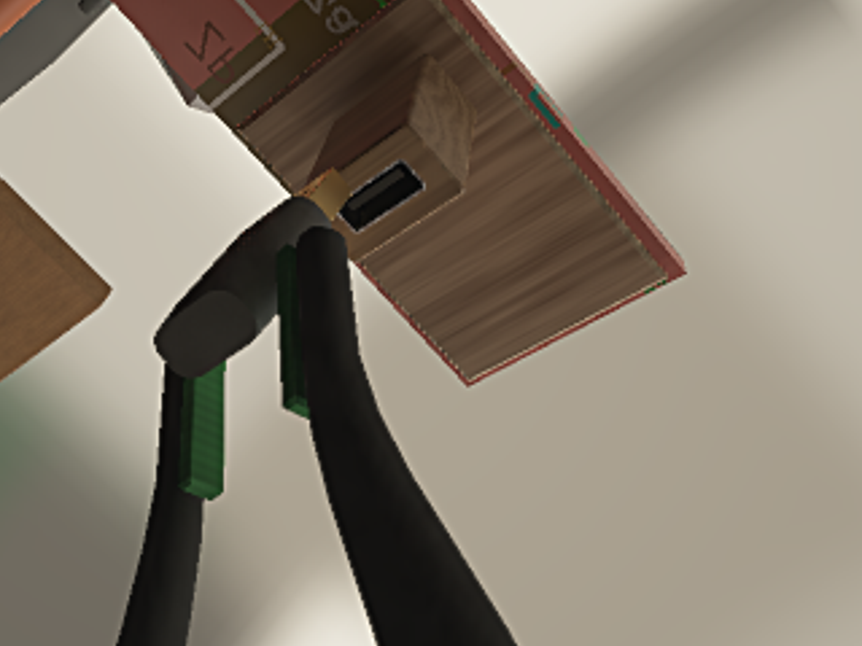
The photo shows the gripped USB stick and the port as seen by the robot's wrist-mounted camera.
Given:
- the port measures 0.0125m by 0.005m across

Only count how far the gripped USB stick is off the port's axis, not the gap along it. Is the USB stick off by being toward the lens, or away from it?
Away from the lens, 2.9 mm.

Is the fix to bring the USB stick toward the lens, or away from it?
Toward the lens, 2.9 mm.

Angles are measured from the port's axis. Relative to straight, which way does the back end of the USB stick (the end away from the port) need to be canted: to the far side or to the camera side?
Far side

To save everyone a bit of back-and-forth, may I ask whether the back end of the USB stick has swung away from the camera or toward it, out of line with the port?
Toward

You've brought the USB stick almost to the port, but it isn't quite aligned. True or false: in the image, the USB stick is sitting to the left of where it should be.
True

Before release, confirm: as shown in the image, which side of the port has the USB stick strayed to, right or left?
Left

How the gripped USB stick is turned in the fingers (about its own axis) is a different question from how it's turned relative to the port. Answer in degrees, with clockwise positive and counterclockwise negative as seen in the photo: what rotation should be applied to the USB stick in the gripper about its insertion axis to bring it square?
-5°

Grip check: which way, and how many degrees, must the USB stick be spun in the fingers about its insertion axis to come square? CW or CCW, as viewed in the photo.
CCW 5°

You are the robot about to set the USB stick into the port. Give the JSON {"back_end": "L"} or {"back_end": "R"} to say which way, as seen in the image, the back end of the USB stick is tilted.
{"back_end": "L"}
